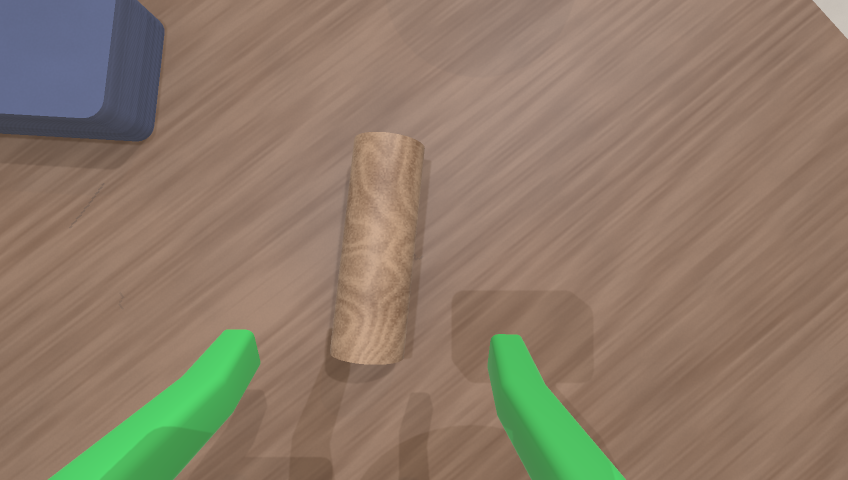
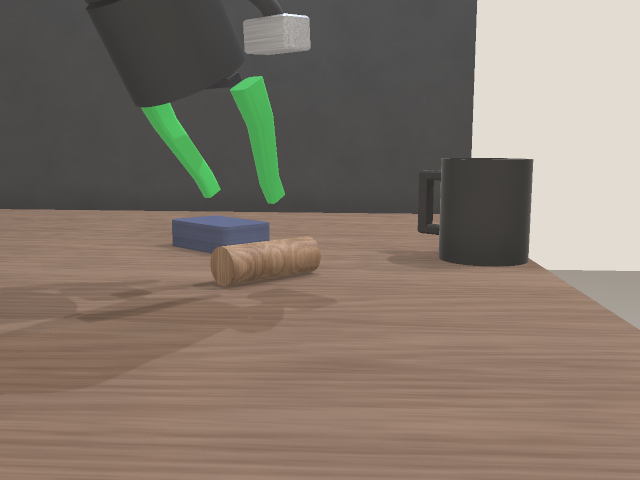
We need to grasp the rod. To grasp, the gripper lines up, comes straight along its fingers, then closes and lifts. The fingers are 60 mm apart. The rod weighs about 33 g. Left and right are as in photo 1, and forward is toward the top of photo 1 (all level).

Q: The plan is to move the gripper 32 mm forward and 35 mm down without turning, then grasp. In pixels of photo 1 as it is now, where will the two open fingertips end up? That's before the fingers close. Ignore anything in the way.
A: (302, 235) and (469, 238)

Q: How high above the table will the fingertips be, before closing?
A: 30 mm

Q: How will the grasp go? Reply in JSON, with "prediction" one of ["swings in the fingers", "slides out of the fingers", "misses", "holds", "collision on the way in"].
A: {"prediction": "slides out of the fingers"}

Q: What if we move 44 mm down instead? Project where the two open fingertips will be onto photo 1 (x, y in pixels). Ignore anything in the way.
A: (309, 322) and (468, 325)

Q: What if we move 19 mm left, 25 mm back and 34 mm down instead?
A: (243, 399) and (417, 402)

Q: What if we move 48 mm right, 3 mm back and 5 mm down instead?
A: (441, 356) and (661, 360)
